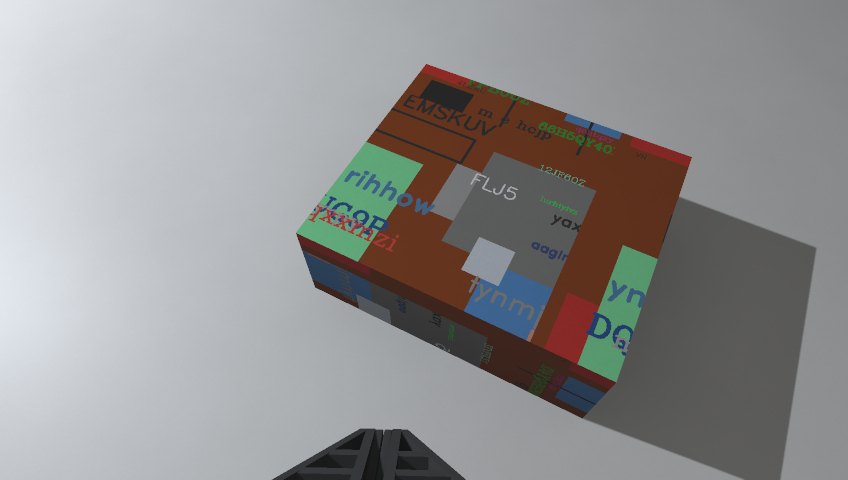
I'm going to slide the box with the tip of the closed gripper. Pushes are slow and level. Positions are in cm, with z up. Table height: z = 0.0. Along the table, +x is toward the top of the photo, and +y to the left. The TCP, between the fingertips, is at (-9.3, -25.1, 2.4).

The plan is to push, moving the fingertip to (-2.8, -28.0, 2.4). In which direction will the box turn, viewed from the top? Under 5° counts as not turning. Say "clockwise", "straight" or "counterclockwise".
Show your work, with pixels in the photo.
The push goes from (383, 448) to (485, 230).
In the photo, it goes mostly up.
The center of mass is at (496, 224). Projected to the push's height, it's at (499, 211).
The push's line passes through the center of mass.
Pushing up, through the center of mass, slides it with almost no turn.
Answer: straight

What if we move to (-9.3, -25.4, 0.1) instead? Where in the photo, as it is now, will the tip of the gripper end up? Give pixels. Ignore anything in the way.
(400, 465)

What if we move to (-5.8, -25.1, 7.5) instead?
(376, 218)

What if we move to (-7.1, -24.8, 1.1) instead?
(378, 380)

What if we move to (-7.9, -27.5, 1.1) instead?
(473, 407)
